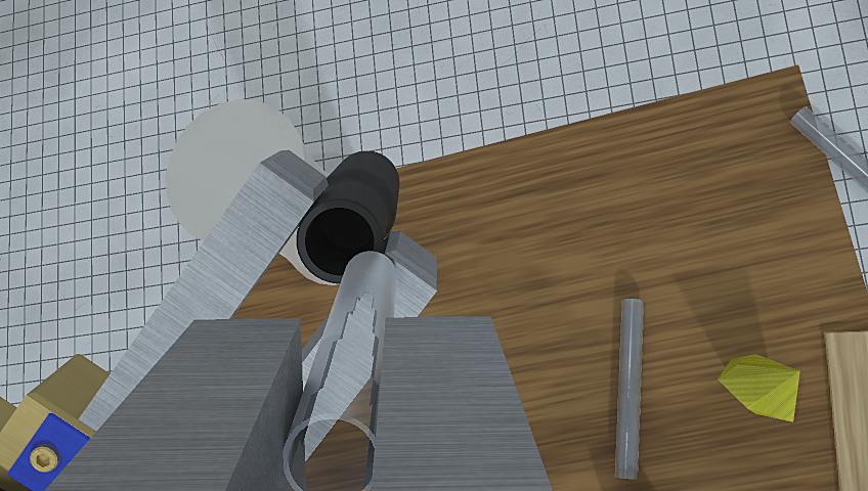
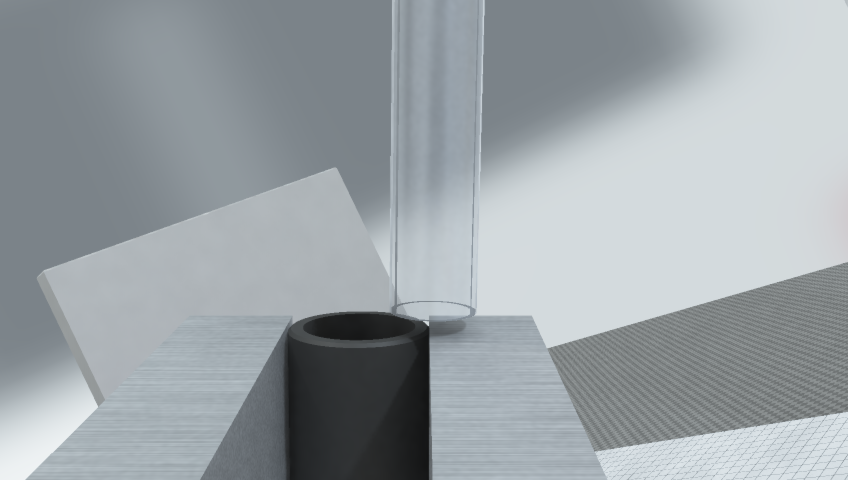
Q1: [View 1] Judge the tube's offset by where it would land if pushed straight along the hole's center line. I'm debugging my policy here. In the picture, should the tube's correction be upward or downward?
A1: Upward

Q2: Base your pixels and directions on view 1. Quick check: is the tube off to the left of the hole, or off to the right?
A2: It's off to the right.

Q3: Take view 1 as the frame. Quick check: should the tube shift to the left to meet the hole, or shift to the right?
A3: It should shift to the left.
